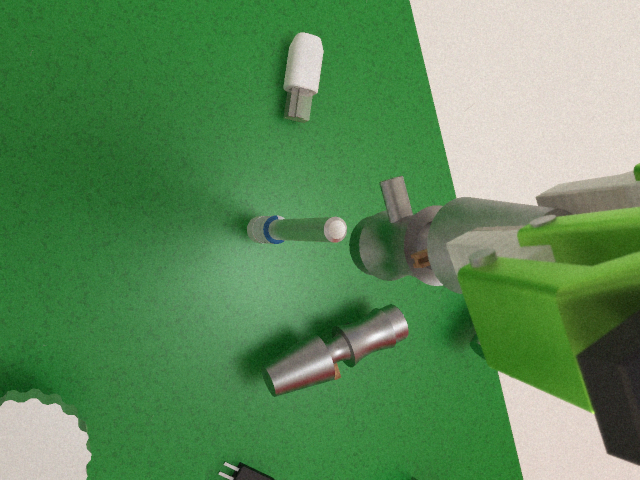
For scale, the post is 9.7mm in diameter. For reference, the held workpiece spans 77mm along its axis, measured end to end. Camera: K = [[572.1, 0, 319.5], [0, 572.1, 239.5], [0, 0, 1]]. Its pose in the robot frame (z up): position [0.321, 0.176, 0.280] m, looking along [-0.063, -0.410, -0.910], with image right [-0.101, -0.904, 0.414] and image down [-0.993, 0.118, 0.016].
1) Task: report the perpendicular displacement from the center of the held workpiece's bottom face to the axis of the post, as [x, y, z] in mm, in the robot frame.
[5.6, 1.8, 0.0]
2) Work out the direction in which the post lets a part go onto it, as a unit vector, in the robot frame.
[0.00, 0.00, -1.00]
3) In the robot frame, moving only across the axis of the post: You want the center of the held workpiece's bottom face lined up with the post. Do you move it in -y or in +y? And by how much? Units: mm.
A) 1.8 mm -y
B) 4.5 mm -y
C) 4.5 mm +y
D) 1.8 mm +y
D
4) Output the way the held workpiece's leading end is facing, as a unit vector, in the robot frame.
[-0.02, 0.02, -1.00]
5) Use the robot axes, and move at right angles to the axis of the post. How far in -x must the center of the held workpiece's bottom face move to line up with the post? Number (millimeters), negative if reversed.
-5.6
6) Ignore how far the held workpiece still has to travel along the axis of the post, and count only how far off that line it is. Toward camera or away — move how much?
2.6 mm toward the camera.
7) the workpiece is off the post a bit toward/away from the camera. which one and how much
away, 2.6 mm
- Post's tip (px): (337, 229)
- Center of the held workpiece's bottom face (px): (375, 245)
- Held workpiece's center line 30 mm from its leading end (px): (428, 245)
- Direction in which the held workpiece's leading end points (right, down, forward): [-0.43, 0.01, 0.90]
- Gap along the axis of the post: 24.0 mm
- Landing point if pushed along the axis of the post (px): (342, 243)
